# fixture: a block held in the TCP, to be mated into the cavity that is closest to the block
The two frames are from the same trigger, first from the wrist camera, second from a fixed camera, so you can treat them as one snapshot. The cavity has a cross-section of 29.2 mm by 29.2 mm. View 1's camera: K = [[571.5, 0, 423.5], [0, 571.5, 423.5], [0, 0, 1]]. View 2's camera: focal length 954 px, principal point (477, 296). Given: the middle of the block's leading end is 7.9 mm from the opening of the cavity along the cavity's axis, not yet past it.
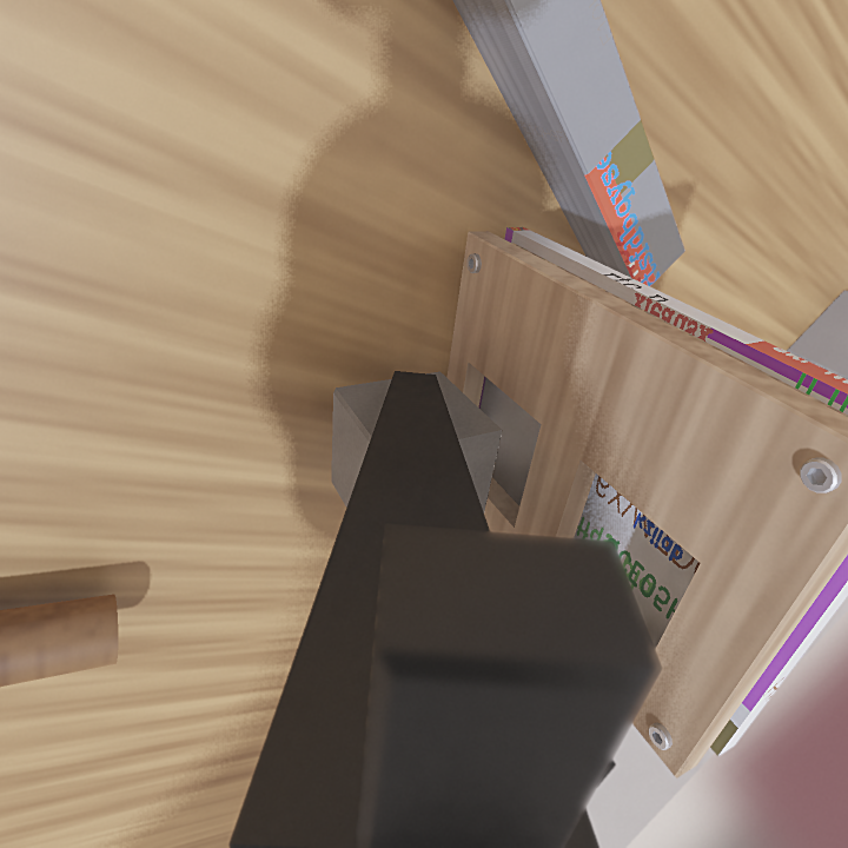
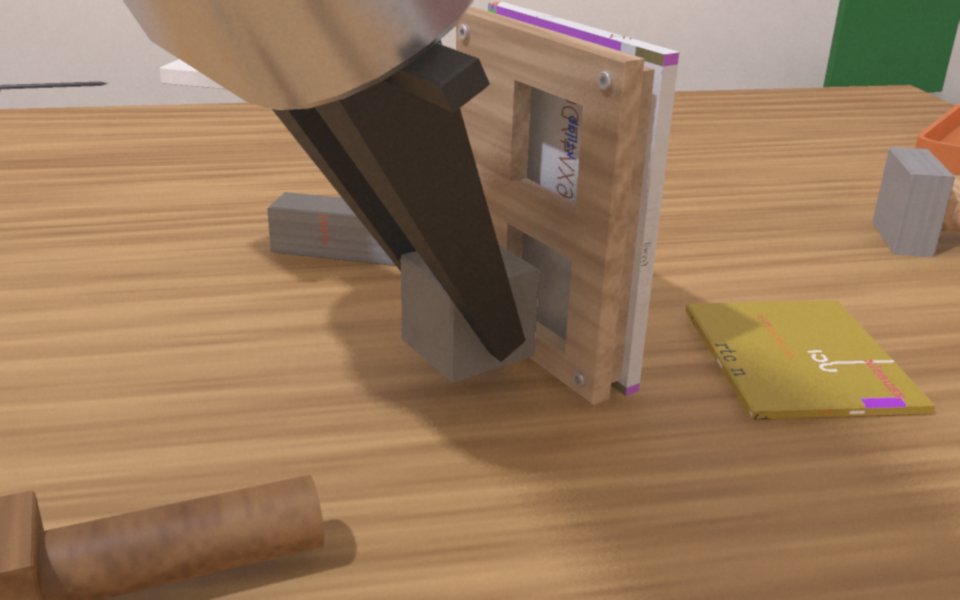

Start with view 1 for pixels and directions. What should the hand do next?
It's lined up and straight, so slide it straight in.
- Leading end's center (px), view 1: (463, 445)
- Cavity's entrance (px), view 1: (490, 443)
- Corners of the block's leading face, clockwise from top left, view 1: (444, 375), (502, 430), (483, 518), (432, 458)
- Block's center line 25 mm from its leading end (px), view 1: (363, 468)
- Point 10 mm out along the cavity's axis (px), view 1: (455, 451)
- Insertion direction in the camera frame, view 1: [0.88, -0.18, 0.44]
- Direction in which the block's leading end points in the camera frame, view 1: [0.88, -0.18, 0.44]
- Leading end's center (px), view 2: (510, 294)
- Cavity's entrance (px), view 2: (535, 288)
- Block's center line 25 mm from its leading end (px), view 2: (432, 316)
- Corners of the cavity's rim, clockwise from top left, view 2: (507, 222), (572, 260), (564, 356), (503, 313)
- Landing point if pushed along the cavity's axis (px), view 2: (533, 287)
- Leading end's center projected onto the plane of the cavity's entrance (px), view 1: (491, 439)
